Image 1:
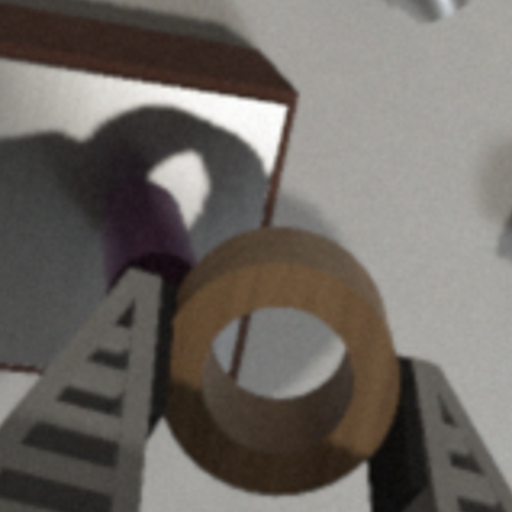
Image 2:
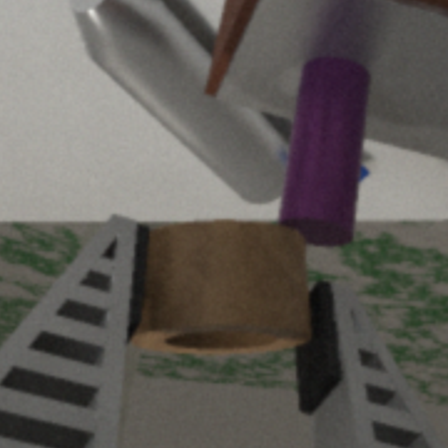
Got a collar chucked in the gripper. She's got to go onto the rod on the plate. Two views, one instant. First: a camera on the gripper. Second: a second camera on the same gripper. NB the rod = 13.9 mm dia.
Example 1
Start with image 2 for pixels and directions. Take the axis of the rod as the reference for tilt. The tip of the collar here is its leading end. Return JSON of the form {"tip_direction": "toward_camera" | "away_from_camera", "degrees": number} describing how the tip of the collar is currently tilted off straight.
{"tip_direction": "toward_camera", "degrees": 4}
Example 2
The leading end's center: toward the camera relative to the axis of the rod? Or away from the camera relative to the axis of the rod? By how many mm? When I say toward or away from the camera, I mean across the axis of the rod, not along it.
toward, 3.2 mm
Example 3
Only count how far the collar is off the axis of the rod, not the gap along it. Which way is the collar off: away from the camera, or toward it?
toward
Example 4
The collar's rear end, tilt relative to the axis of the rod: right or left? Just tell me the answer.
right
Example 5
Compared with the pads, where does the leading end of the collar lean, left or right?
left
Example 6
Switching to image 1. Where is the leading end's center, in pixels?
[279, 332]
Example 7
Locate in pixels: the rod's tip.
[156, 299]
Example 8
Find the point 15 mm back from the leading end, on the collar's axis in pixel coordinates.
[278, 376]
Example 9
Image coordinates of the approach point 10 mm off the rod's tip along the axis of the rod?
[162, 330]
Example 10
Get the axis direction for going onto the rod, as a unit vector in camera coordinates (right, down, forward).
[-0.18, -0.19, 0.97]
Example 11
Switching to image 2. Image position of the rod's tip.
[314, 232]
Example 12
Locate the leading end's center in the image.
[219, 243]
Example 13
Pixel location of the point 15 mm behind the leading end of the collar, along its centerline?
[220, 332]
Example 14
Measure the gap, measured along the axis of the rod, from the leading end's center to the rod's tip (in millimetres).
6.1 mm
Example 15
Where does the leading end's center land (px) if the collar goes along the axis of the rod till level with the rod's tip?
[225, 210]
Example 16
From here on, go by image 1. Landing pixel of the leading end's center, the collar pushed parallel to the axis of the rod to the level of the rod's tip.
[271, 314]
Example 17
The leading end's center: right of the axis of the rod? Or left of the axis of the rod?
right
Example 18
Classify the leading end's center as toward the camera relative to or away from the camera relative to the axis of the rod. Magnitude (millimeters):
away, 7.7 mm
